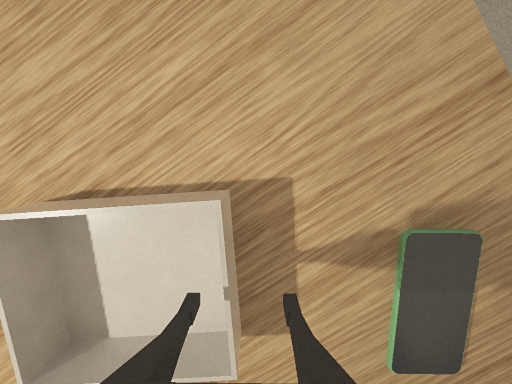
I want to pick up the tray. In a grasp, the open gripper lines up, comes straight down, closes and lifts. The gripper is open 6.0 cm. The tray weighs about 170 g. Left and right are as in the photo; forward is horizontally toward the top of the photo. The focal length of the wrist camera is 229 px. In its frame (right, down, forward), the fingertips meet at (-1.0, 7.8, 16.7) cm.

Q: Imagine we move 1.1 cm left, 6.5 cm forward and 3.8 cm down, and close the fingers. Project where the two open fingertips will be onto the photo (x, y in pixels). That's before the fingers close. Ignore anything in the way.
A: (195, 201) and (266, 202)

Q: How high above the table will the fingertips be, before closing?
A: 1.6 cm

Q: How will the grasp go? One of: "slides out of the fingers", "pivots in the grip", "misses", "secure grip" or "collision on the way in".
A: collision on the way in

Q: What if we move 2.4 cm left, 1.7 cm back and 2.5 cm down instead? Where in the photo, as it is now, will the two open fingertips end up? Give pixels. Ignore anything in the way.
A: (180, 299) and (250, 300)

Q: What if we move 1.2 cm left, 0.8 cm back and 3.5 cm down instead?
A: (197, 283) and (264, 283)

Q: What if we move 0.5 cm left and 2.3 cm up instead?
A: (184, 321) and (279, 322)

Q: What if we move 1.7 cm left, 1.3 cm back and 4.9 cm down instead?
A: (196, 279) and (259, 280)

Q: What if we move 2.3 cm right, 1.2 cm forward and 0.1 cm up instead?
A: (231, 283) and (315, 284)

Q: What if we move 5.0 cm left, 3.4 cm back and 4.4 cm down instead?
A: (160, 303) and (224, 303)

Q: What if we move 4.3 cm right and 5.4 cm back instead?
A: (259, 363) and (338, 364)

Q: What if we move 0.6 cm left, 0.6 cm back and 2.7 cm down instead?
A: (201, 285) and (272, 286)
